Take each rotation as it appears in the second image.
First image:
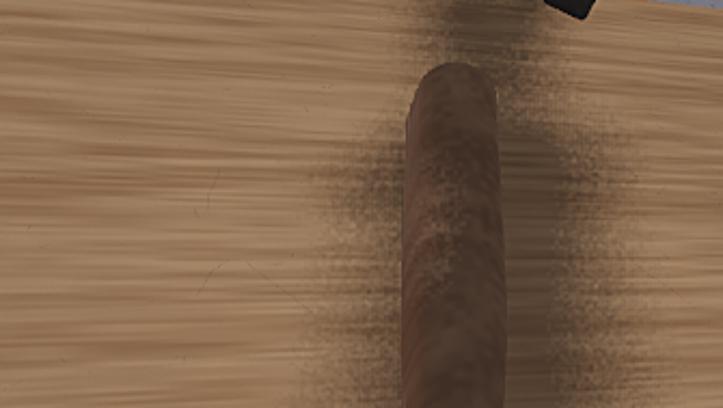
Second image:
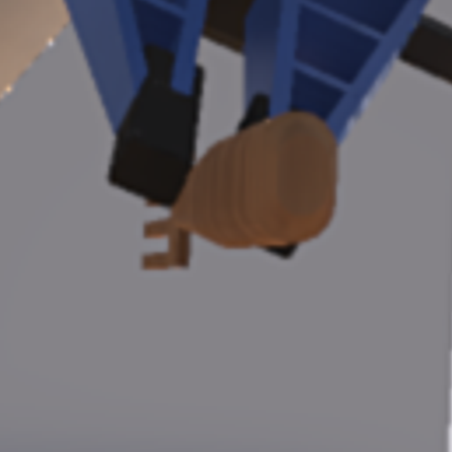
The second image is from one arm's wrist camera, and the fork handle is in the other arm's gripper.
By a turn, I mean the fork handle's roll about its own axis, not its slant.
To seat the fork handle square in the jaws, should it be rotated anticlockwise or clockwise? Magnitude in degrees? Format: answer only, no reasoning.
19° clockwise
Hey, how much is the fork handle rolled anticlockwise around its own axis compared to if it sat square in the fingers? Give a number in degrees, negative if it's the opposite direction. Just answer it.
19
